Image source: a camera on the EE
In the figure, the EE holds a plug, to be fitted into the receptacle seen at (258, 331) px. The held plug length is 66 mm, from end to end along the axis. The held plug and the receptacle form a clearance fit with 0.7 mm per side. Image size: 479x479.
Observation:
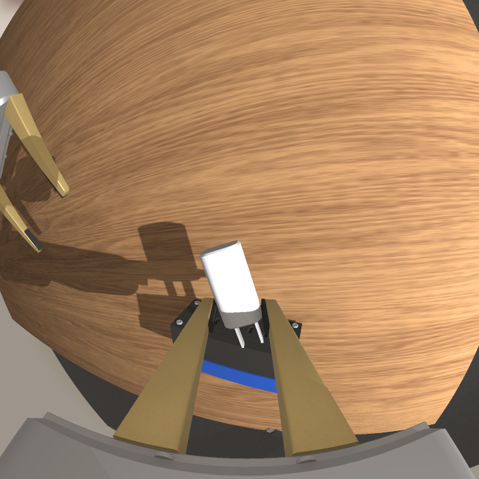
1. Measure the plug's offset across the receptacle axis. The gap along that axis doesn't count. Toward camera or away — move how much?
28.9 mm away from the camera.
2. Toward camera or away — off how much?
28.9 mm toward the camera.
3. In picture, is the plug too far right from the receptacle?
No
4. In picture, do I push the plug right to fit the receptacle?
Yes
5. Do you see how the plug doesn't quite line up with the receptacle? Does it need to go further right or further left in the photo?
It needs to go further right.
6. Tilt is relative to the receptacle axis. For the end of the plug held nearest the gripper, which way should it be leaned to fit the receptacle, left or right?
right
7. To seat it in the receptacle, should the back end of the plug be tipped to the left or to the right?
right
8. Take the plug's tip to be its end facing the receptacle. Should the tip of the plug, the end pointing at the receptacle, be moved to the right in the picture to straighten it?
No
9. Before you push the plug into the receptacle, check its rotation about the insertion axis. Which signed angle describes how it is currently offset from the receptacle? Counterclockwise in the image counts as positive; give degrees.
+18°
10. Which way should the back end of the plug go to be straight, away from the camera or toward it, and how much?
Toward the camera, 9 degrees.
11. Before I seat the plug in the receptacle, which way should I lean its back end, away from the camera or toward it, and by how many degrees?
Toward the camera, by 9 degrees.
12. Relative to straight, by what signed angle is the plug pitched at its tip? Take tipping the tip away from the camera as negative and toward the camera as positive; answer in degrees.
+9°
